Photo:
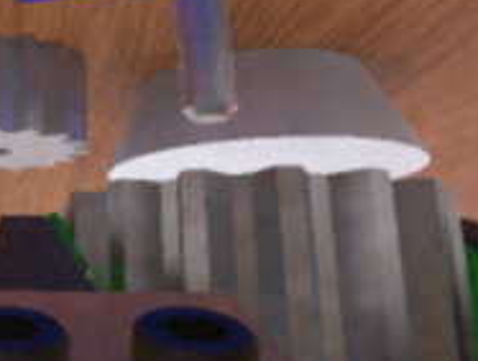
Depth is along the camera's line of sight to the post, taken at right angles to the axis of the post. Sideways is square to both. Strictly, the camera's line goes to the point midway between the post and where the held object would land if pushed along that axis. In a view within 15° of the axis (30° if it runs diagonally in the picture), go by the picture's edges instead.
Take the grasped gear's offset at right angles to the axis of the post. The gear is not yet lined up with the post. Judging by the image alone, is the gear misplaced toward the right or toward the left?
Toward the right
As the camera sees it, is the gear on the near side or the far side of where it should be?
the near side
